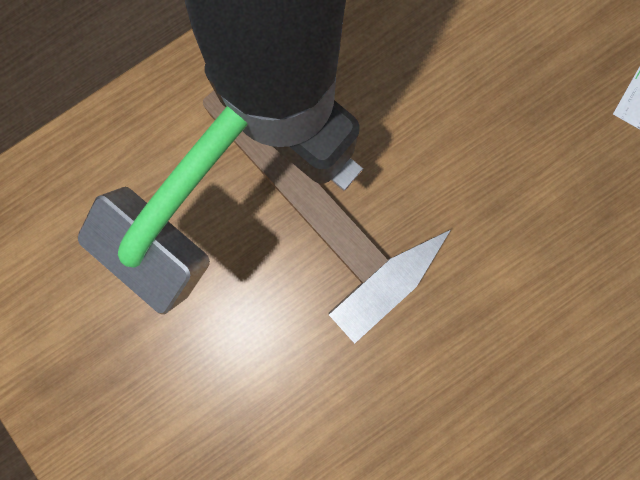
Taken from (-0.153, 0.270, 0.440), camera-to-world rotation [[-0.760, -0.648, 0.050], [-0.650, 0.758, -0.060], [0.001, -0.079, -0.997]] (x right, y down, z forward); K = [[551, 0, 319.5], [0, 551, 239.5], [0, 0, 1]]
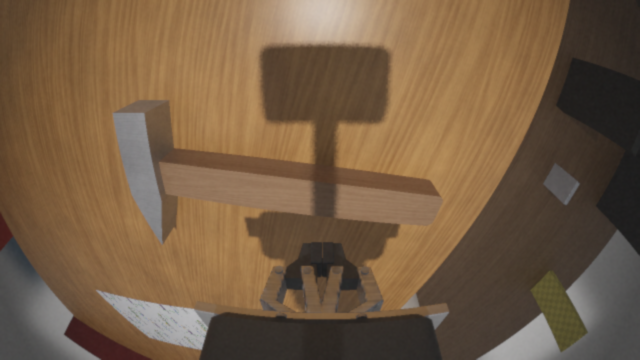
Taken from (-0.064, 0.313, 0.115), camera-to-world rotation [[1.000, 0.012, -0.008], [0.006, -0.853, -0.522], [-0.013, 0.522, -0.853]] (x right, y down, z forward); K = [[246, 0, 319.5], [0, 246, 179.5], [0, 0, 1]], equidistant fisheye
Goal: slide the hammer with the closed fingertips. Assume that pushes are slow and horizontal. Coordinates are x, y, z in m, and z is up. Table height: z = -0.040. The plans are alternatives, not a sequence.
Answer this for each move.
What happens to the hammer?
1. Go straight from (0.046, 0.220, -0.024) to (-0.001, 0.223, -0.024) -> It slides along with almost no turn.
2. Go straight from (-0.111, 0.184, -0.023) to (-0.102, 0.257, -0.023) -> It slides, and turns counterclockwise by about 35° (seen from above).
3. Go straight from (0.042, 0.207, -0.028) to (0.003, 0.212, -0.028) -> It slides along with almost no turn.
